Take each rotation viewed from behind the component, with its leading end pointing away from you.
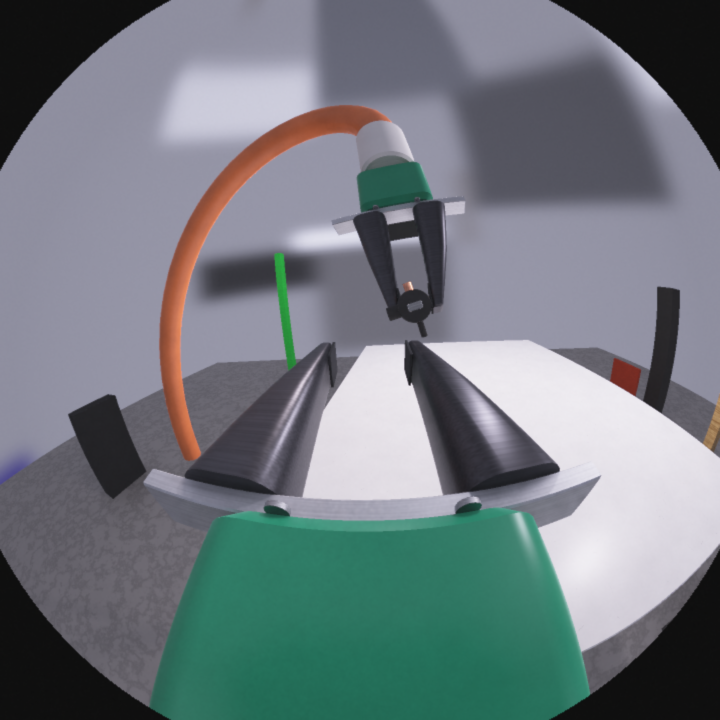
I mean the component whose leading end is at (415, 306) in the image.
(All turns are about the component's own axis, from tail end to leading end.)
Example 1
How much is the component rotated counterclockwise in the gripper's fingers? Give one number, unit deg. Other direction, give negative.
-10
